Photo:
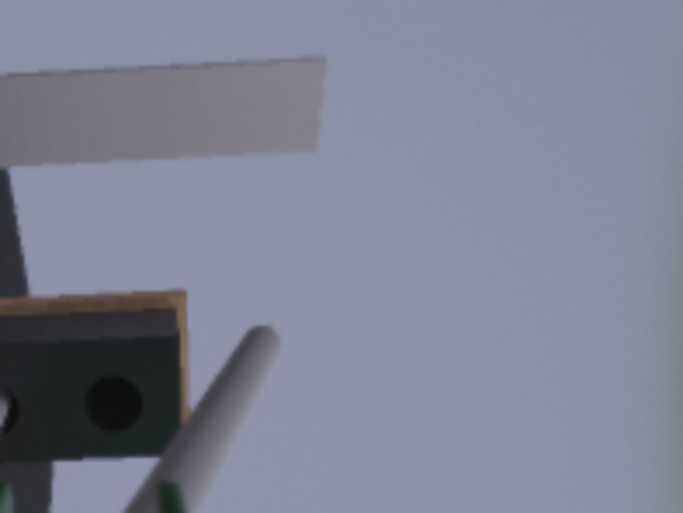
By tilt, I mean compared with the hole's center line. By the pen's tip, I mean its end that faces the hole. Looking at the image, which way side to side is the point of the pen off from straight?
Right
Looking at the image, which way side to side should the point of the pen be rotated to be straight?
Left
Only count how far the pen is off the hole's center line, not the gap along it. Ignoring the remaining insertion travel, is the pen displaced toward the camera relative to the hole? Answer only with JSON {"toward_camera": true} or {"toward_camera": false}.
{"toward_camera": true}
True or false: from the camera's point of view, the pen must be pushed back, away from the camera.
True
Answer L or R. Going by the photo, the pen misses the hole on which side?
R
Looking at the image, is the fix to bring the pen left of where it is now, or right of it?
The fix is to bring it left.
